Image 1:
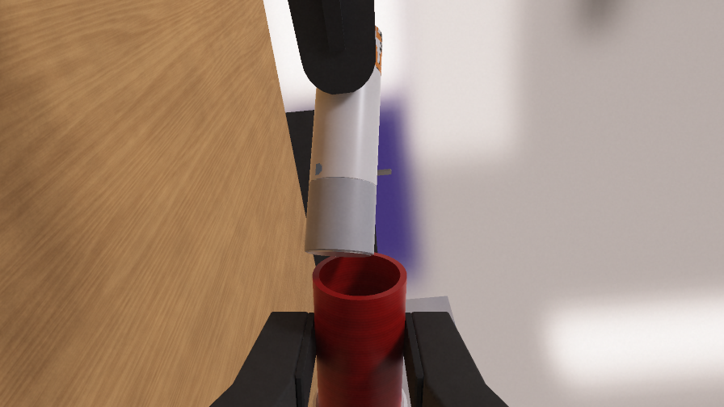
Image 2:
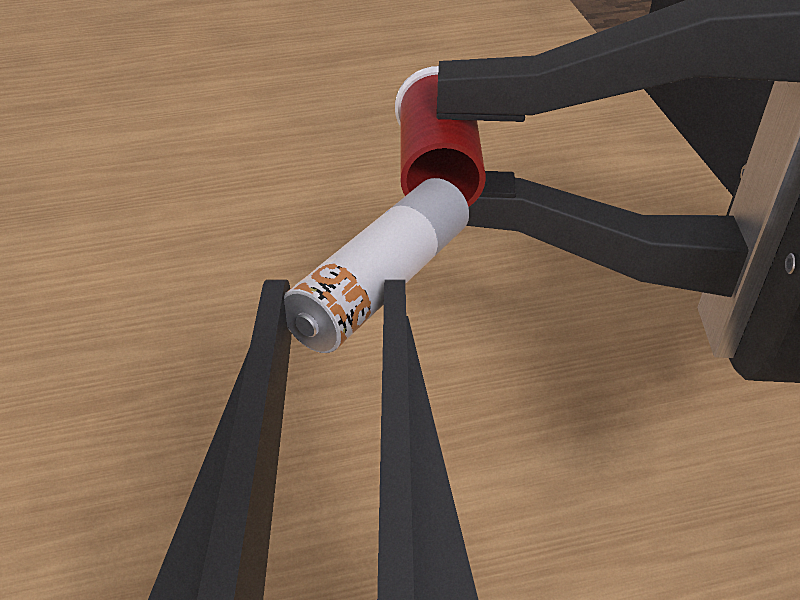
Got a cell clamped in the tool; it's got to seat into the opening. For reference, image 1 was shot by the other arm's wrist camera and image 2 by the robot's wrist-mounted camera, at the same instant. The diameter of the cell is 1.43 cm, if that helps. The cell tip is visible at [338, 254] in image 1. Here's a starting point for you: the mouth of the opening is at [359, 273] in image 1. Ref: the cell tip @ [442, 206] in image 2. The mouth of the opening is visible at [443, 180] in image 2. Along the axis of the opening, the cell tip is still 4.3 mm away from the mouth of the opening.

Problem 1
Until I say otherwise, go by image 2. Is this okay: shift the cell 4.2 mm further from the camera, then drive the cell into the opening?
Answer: No. That move goes the wrong way. Swing the cell's back end 32° to the right and 7° further from the camera, pivoting on its tip. Move the cell 4.2 mm nearer to the camera. Then slide it straight in.
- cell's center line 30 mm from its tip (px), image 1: [346, 117]
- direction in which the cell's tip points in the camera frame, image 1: [-0.05, 0.98, -0.20]
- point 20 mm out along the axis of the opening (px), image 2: [446, 231]
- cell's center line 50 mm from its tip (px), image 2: [309, 323]
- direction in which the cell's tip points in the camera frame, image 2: [0.54, -0.52, 0.66]
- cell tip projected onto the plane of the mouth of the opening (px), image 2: [441, 195]
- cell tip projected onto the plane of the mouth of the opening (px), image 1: [339, 272]
